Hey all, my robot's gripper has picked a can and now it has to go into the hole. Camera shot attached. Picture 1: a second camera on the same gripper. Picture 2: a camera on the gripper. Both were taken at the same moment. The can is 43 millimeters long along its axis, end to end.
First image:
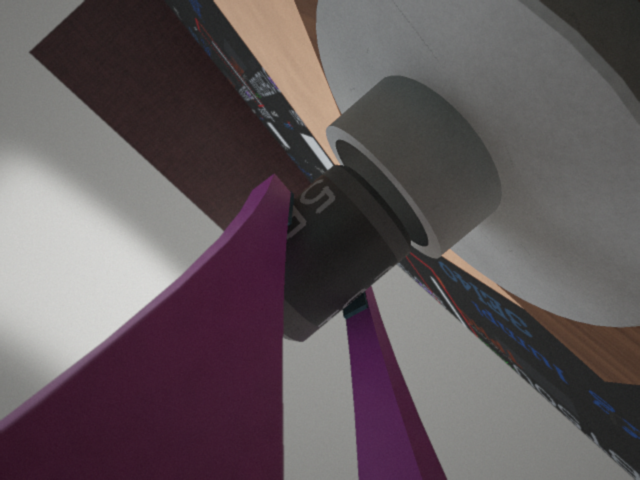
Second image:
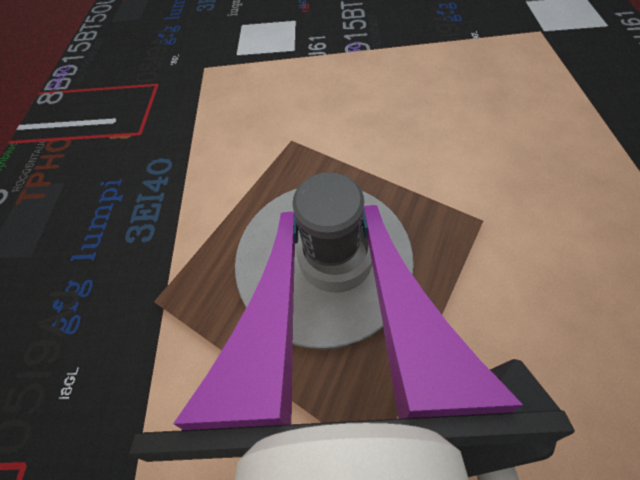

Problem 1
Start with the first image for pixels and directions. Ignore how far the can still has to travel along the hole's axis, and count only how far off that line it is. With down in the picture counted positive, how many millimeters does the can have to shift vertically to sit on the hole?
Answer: -1.6 mm
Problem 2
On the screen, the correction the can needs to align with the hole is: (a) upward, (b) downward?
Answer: (a) upward
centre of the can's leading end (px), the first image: (375, 205)
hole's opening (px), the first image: (379, 195)
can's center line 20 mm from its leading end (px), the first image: (323, 249)
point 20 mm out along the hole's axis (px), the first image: (326, 239)
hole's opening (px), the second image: (335, 243)
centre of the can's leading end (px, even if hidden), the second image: (331, 240)
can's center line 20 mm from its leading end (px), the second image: (329, 223)
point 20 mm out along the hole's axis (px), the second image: (334, 227)
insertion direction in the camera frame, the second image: [0.07, 0.46, 0.88]
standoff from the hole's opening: 2.5 mm
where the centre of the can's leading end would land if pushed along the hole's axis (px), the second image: (331, 242)
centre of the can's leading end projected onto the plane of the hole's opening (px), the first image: (381, 199)
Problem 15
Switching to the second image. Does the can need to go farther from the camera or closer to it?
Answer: Closer to the camera, by 0.9 mm.
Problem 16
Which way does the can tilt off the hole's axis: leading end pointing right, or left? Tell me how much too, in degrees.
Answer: left, 0.1°
